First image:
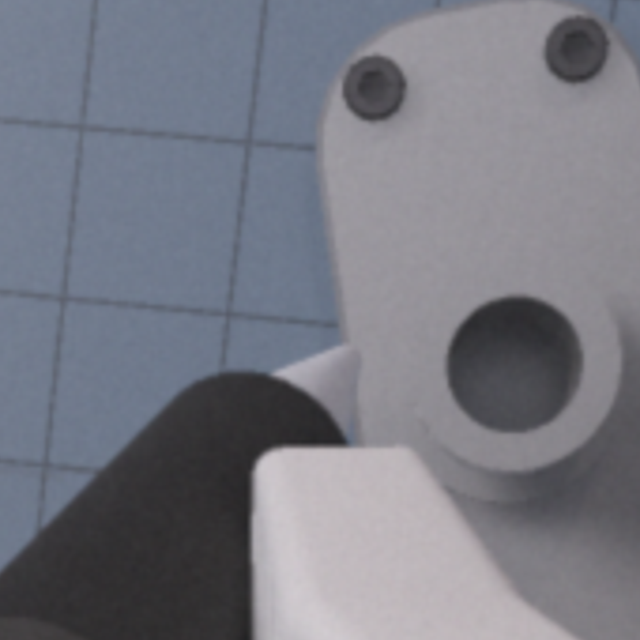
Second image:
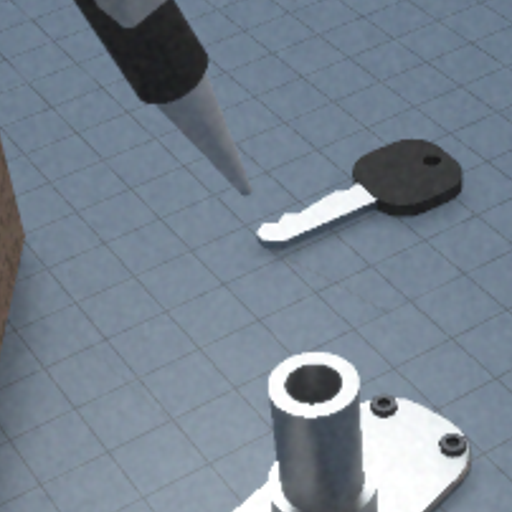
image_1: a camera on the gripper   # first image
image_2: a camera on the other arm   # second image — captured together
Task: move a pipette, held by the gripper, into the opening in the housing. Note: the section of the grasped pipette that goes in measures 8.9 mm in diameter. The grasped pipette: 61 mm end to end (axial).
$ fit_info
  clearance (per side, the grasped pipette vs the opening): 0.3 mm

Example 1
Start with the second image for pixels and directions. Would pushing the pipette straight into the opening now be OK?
No. Swing the pipette's top 20.9° right, pivoting on its tip. Shift the pipette 7.2 mm right and 7.7 mm to the near side. Then push it straight in.
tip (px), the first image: x=347, y=359
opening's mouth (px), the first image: x=514, y=364
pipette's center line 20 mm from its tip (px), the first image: x=264, y=458
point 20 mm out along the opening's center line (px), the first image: x=522, y=346
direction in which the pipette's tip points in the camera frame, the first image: [0.32, -0.44, 0.84]
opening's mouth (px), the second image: x=313, y=383
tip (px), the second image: x=247, y=191
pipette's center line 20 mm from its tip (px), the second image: x=184, y=94
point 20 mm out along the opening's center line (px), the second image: x=305, y=291
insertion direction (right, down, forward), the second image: [0.07, 0.74, 0.67]
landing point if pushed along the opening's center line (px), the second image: x=266, y=355
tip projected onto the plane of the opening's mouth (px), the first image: x=364, y=388
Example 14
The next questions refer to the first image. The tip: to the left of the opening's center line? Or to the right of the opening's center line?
left
